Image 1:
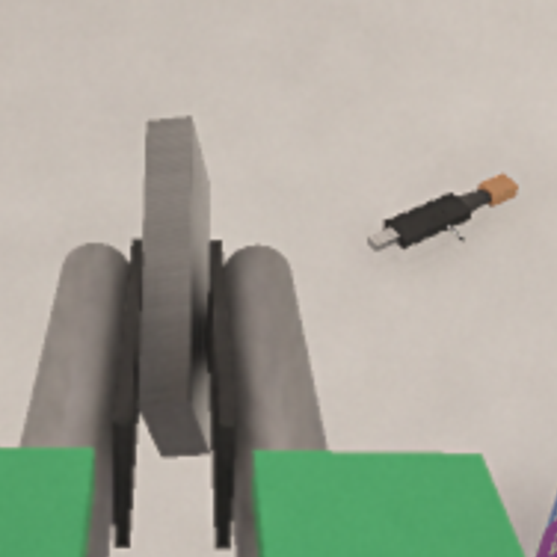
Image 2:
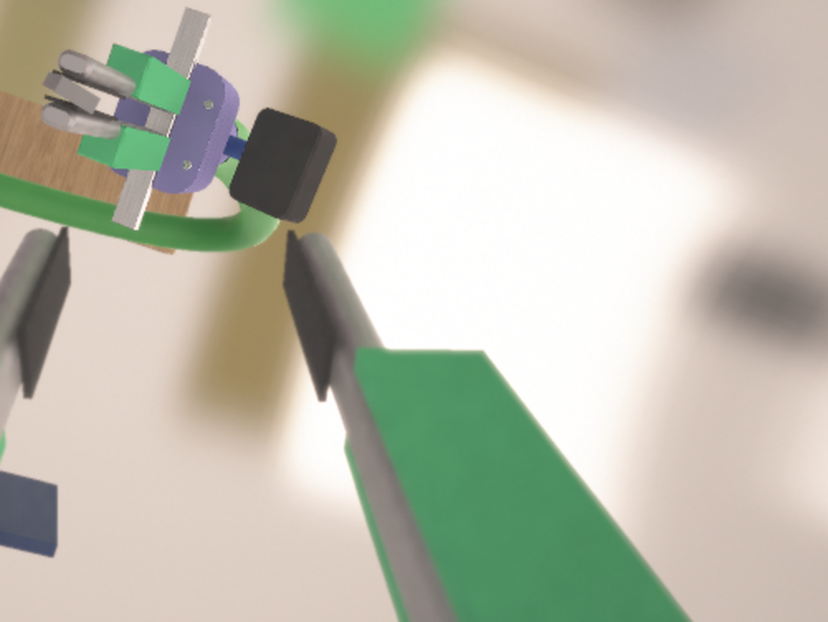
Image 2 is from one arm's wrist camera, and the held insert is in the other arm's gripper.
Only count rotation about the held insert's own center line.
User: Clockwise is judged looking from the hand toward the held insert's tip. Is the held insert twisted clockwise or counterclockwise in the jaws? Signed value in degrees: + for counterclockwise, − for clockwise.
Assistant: +11
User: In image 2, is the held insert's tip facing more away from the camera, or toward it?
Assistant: toward
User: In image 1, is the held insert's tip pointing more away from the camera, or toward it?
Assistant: away
